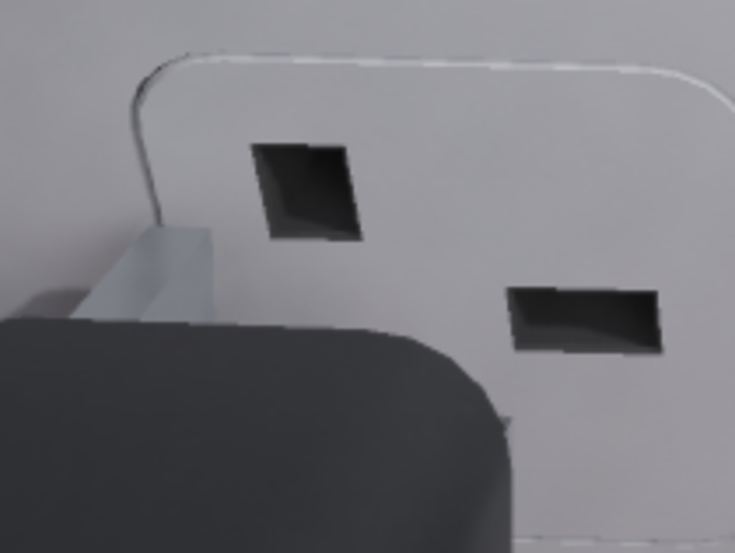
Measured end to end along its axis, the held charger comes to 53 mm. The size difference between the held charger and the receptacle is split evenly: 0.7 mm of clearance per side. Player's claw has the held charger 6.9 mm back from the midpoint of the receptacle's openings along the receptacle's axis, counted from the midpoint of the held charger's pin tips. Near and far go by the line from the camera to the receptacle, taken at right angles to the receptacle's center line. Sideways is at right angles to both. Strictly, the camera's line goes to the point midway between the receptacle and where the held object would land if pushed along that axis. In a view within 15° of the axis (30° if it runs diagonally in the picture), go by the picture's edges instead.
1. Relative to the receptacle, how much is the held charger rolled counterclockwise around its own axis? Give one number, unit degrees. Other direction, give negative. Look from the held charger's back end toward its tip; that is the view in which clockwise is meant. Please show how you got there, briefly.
Across its tip, its midline runs from (159, 426) to (515, 439)
Matched to the receptacle, that would run from (159, 429) to (515, 437)
So it's rolled about 1° clockwise
=> -1
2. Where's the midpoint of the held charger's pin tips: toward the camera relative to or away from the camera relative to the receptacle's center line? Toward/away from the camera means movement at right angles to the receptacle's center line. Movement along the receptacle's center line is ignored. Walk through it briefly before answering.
Tip at (337, 433), receptacle at (473, 318)
Gap along the axis ≈ 6.9 mm
Pushed straight in, it lands at (370, 345)
Its miss has a component of 53.9 px away from the camera
Scale that way ≈ 10.29 px/mm
Offset = 53.9 / 10.29 = 5.2 mm
=> away
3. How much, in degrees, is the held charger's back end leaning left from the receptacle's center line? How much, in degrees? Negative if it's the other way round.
6
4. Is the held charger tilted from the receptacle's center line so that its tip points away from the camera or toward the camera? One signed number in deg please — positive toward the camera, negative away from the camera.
-17
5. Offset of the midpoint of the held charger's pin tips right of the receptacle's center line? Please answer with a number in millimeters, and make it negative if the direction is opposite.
-5.8
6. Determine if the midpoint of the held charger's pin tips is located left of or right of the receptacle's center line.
left
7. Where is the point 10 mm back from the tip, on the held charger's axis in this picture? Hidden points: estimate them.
(278, 536)
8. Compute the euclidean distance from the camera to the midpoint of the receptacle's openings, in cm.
14.8 cm
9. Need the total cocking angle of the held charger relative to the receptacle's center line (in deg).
18°
